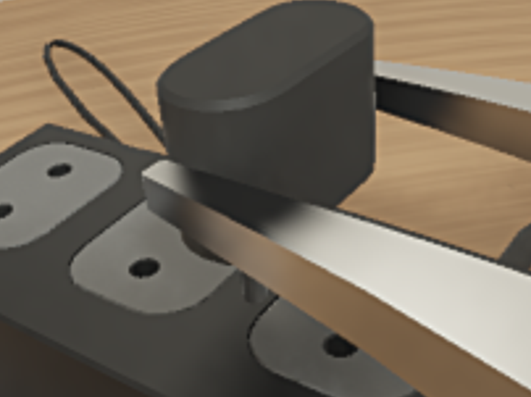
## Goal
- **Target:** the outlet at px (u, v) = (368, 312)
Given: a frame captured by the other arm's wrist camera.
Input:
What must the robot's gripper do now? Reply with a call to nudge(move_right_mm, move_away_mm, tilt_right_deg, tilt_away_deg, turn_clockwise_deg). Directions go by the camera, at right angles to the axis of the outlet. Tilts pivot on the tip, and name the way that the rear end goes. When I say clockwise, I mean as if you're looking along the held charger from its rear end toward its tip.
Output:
nudge(14.0, -8.7, 1, 2, -3)

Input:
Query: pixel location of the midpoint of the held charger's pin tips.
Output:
(288, 267)

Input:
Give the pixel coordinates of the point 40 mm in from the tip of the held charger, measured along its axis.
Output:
(271, 65)

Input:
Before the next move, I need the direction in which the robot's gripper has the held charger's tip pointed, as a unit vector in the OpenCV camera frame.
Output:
[0.06, 0.72, 0.69]

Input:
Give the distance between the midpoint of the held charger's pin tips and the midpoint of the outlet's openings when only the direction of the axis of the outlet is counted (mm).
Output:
3.7 mm

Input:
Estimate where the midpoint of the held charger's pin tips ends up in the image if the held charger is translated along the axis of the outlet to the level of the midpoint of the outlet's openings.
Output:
(289, 283)

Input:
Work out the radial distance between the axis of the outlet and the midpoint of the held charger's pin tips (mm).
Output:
16.5 mm
